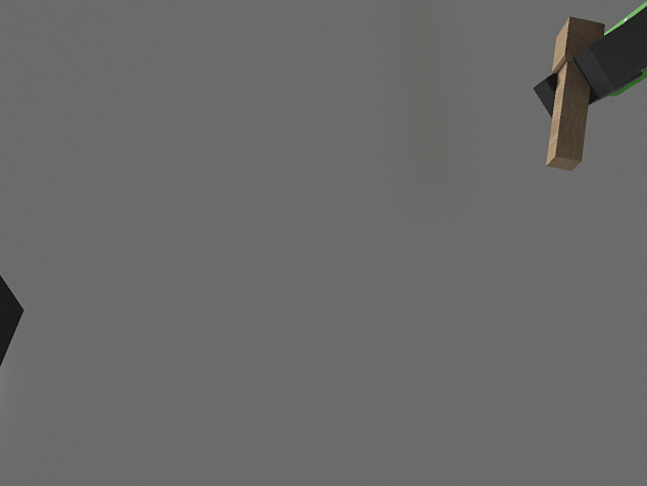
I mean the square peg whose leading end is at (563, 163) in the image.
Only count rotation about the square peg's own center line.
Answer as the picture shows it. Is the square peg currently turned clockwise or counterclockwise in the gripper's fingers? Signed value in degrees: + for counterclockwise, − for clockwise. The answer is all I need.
16
